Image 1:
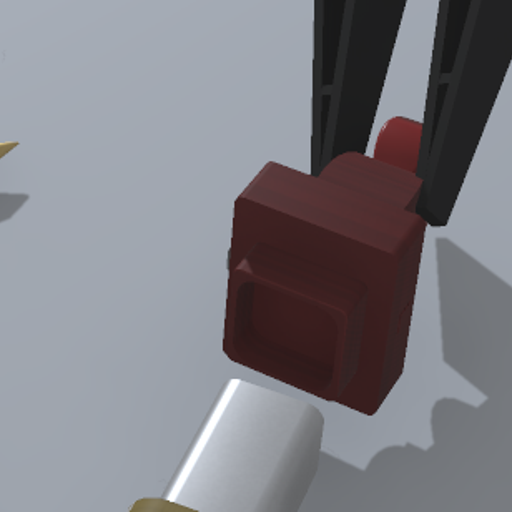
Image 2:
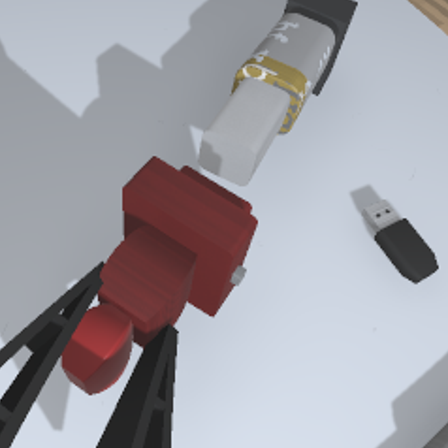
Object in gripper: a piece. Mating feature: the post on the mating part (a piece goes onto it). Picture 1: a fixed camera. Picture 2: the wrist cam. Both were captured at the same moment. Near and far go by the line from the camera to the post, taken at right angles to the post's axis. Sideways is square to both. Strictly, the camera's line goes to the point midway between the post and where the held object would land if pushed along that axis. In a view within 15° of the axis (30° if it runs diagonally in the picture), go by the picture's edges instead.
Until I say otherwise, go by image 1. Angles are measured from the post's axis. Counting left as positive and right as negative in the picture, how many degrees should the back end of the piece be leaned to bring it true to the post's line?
6.7°
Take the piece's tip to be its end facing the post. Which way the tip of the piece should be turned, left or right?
It should be turned to the right.
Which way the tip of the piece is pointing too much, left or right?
It points too much to the left.
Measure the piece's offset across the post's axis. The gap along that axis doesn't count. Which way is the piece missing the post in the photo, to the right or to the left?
It's missing it to the left.
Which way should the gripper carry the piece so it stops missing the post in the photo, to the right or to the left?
It should carry it to the right.
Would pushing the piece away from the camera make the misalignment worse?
No
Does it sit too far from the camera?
No.
